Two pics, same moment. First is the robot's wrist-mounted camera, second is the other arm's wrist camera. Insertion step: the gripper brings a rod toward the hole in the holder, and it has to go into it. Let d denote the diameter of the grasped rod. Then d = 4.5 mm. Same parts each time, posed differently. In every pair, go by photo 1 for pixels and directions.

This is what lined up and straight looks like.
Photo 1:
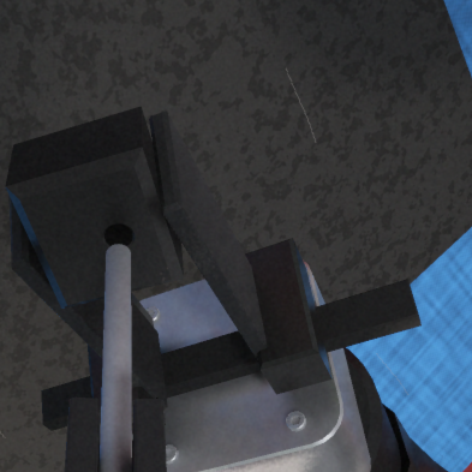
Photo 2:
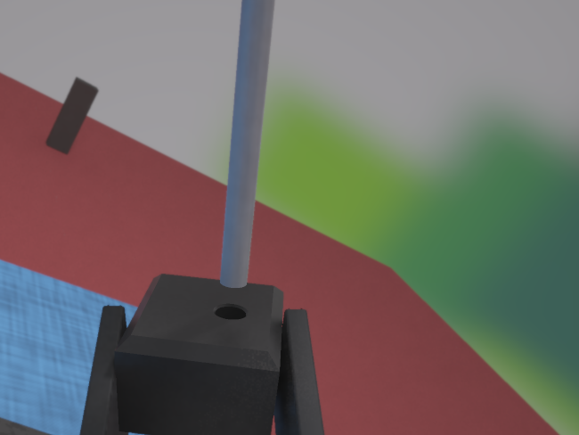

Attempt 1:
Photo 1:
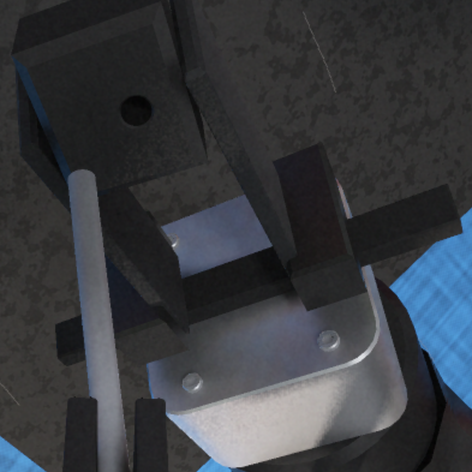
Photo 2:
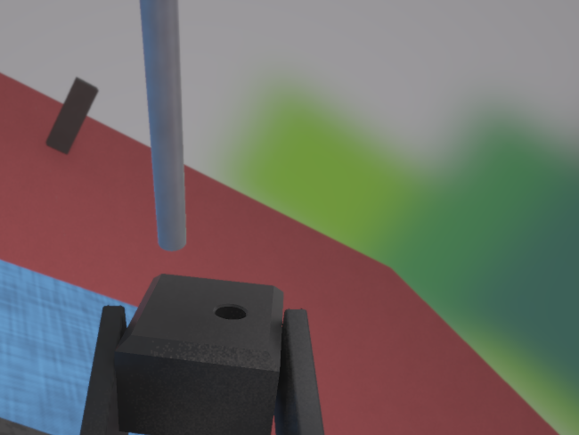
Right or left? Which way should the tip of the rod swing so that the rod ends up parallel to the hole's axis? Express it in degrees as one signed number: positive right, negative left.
7

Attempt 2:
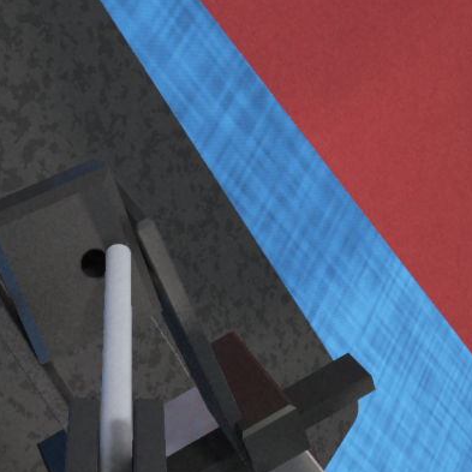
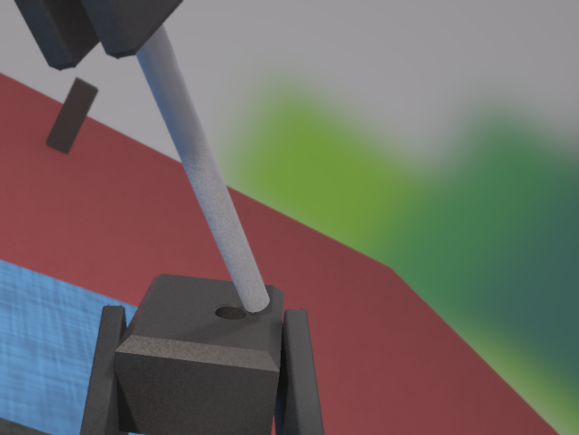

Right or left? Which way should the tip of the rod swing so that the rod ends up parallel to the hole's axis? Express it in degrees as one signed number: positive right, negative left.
-12

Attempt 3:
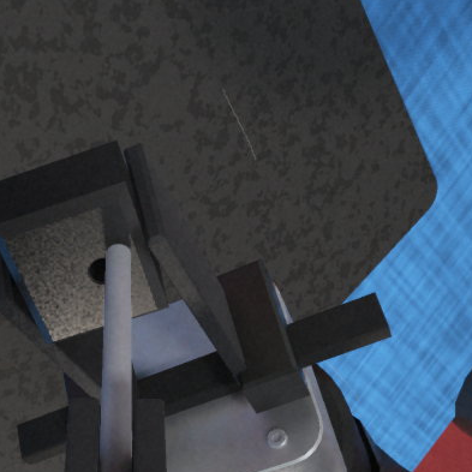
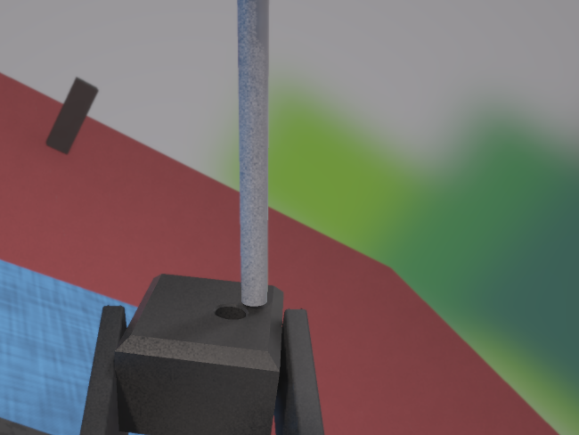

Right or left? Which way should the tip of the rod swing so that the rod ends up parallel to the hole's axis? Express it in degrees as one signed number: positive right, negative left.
-6

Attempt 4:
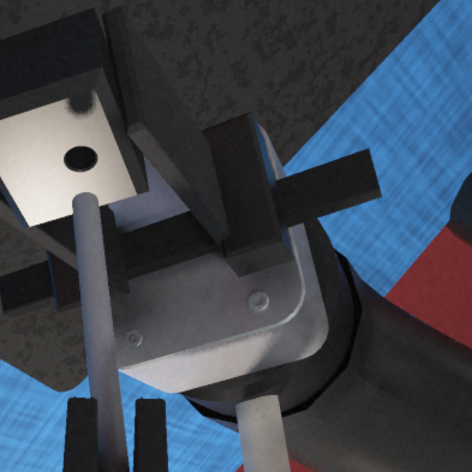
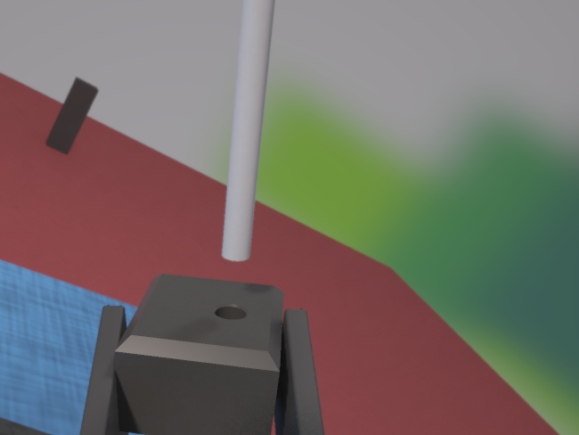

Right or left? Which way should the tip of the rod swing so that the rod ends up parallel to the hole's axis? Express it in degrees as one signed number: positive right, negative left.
0

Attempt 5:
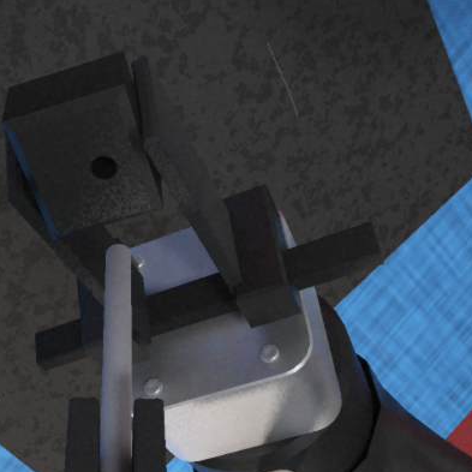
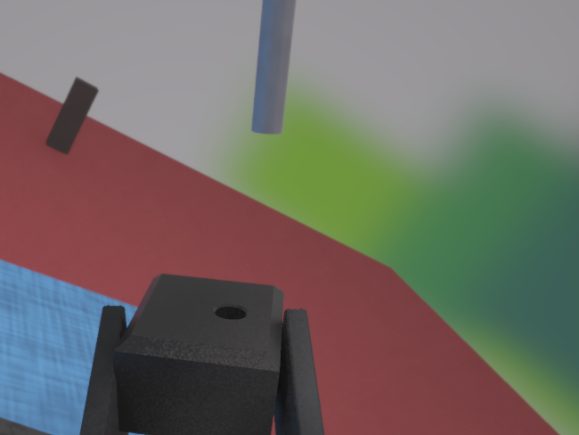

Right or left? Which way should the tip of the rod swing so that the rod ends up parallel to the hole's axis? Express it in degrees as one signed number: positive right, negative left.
-1
